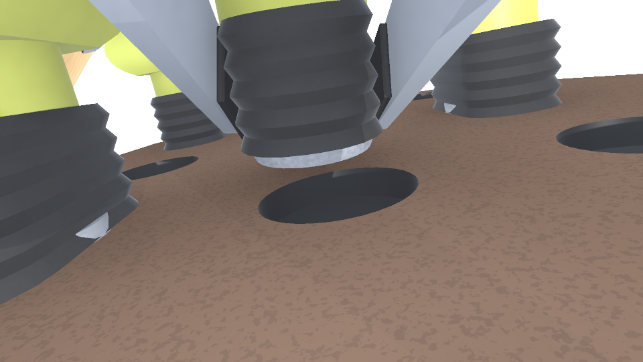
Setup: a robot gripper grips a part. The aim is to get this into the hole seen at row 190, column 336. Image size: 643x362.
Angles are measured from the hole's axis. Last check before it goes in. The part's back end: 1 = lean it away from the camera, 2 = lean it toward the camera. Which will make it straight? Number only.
1

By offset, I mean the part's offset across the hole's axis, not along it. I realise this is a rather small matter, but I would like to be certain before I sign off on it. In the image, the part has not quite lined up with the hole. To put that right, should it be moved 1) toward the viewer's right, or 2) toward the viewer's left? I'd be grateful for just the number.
1

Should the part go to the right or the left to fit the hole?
It should go to the right.

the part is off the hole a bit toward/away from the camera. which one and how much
away, 25.8 mm

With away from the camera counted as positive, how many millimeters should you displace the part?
-25.8 mm

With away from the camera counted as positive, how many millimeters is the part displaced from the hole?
25.8 mm

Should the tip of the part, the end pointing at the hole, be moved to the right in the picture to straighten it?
Yes

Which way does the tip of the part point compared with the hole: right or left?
Left
